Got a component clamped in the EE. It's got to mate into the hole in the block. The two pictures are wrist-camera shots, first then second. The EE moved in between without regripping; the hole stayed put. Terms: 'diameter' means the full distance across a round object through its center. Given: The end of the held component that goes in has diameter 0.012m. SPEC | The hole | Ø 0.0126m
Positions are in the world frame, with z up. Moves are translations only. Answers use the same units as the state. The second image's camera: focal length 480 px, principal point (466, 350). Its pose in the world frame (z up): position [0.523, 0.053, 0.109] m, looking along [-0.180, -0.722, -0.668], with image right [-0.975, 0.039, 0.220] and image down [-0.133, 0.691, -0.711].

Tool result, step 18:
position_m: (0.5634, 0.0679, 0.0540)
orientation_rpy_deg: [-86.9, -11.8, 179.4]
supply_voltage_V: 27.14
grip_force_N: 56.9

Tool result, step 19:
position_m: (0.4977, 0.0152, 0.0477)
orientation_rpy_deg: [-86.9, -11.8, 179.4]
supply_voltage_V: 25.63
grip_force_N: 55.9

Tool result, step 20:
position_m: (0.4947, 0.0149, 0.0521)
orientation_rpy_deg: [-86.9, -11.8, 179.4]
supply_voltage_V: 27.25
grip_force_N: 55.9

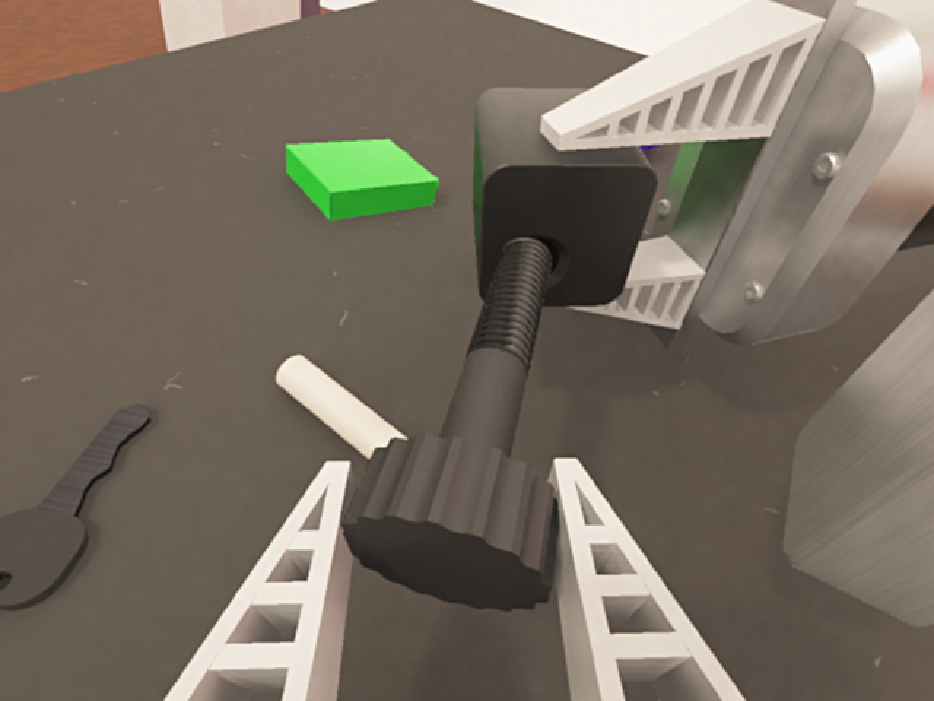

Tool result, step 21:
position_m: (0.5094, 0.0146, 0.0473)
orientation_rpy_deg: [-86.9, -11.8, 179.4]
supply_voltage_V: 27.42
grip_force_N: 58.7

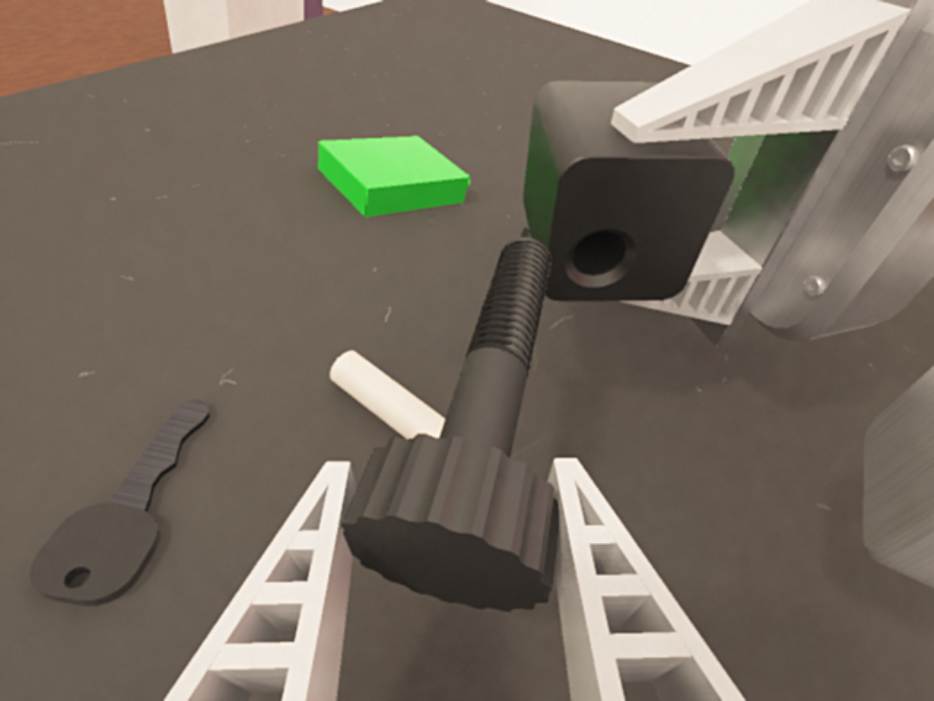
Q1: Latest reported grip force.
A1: 58.7 N
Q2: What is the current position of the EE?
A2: (0.5094, 0.0146, 0.0473)
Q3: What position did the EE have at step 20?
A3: (0.4947, 0.0149, 0.0521)
